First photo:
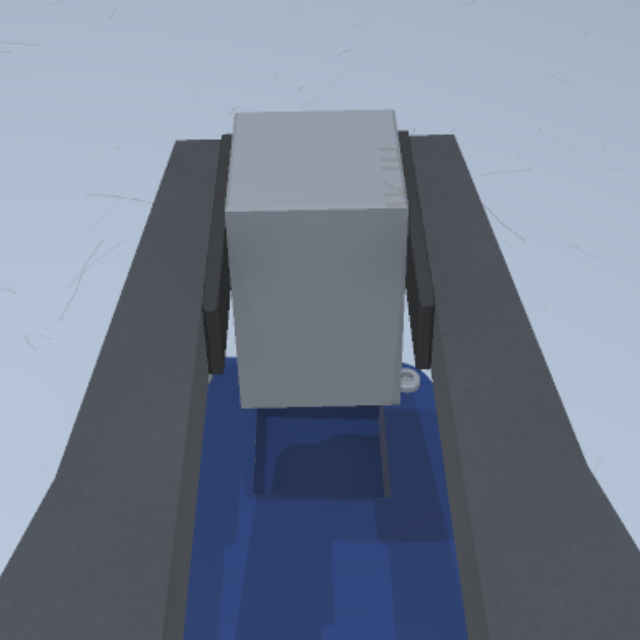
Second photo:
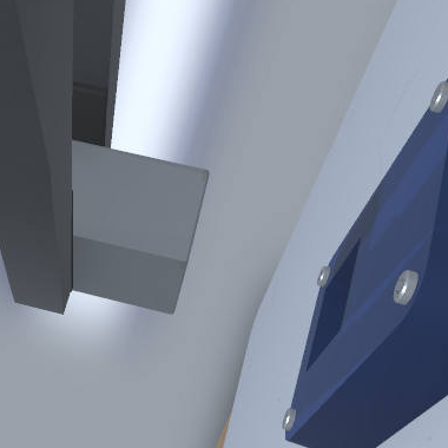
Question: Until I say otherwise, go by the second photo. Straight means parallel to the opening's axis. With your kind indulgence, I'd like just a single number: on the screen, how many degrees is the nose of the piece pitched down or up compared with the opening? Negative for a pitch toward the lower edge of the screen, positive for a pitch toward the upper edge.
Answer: +4°
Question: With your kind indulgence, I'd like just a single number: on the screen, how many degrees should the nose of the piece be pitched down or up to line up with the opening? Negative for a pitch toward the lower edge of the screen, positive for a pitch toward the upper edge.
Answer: -4°
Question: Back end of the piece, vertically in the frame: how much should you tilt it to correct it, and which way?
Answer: 4°, up
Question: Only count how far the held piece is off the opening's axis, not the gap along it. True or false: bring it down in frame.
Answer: True
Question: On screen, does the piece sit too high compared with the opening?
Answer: Yes
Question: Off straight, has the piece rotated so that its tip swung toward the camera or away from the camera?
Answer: Away from the camera
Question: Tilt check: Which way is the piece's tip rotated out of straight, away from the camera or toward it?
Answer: The tip is rotated 2° away from the camera.
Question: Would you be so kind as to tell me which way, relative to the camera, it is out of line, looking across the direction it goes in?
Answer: Toward the camera
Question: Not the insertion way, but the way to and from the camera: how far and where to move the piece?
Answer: 11 mm farther from the camera
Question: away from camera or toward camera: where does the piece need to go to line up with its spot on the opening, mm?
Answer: away from camera, 11 mm
